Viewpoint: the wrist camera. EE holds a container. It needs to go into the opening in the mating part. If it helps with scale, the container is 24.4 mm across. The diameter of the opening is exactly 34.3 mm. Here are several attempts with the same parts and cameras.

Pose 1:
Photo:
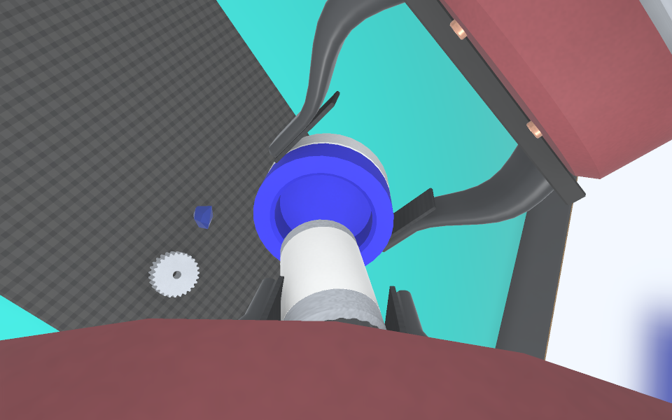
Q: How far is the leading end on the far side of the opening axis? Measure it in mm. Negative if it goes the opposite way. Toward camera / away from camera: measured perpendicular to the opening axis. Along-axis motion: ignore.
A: 2.7

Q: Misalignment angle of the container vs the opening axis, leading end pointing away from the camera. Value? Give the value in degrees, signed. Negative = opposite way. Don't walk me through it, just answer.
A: 2

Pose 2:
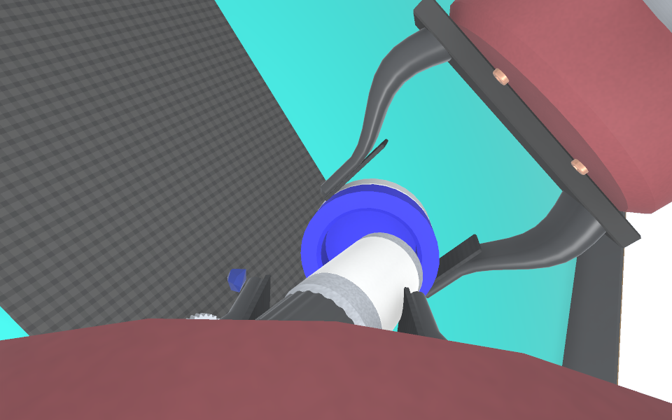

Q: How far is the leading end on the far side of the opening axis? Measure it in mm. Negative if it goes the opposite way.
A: -2.6

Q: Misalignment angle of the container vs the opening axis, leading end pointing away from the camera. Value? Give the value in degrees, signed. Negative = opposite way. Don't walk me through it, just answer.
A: -3

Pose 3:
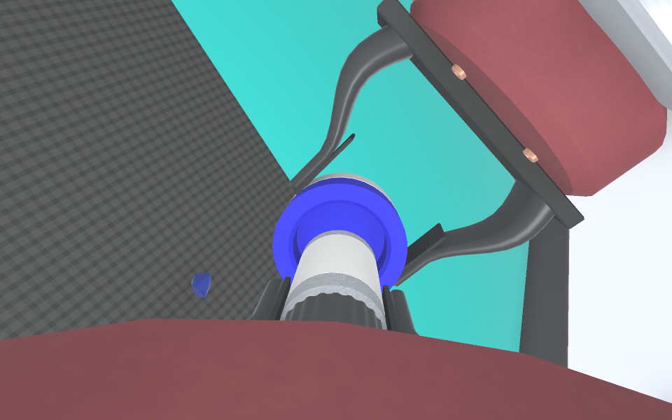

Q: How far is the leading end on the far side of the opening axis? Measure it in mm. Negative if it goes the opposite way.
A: 0.0

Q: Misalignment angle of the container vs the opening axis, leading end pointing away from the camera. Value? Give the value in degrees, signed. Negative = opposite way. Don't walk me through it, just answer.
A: 0

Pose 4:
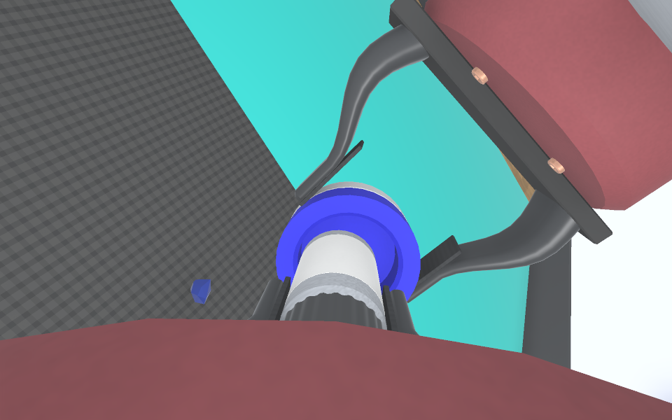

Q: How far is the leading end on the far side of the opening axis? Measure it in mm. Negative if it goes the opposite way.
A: -1.8

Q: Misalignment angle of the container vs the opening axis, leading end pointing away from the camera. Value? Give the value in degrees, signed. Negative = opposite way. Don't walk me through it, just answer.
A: 0

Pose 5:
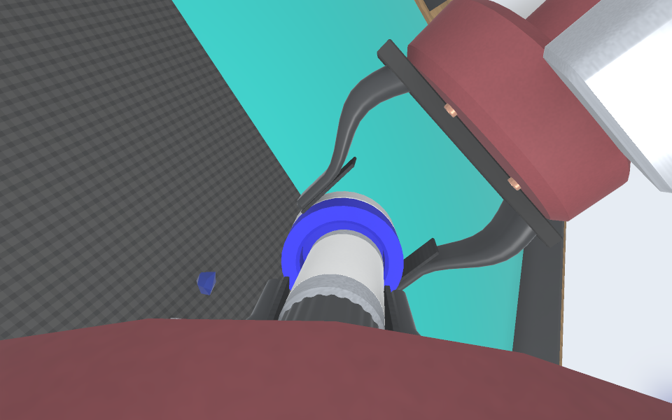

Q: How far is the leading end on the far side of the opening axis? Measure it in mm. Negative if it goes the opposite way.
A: -11.4

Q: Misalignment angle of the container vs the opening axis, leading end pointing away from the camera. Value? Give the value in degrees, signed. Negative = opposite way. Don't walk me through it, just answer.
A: 0

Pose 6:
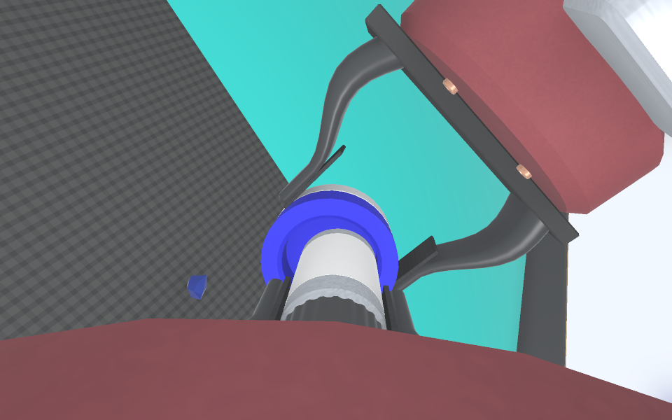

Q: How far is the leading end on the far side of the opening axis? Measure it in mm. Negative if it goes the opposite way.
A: -5.4

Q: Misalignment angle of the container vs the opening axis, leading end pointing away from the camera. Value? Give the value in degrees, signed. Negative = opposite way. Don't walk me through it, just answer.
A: -1

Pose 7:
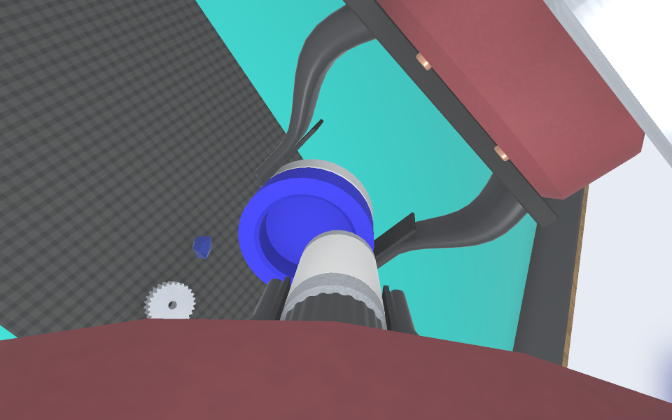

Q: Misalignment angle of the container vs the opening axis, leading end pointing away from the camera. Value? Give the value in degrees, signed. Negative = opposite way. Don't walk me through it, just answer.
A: 9

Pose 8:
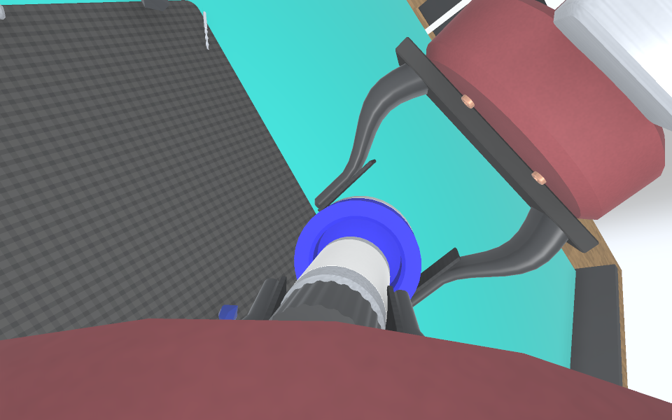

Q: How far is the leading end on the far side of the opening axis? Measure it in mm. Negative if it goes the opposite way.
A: -2.6

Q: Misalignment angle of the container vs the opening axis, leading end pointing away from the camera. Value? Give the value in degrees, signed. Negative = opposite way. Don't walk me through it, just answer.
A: -3
